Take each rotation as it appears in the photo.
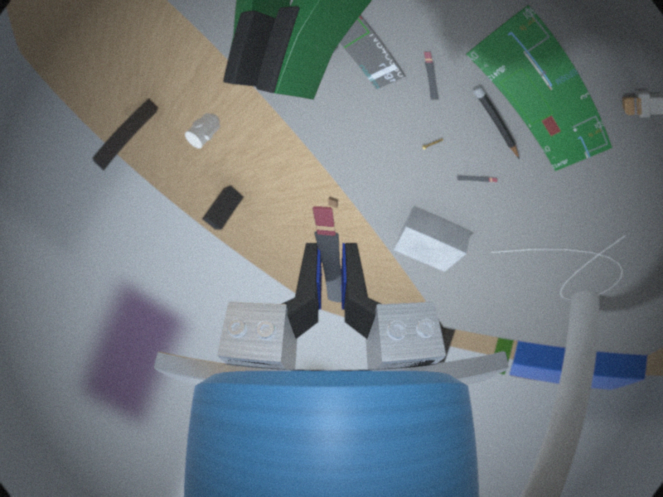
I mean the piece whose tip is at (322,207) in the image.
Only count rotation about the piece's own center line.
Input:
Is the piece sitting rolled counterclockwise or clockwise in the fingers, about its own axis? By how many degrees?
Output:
14° clockwise
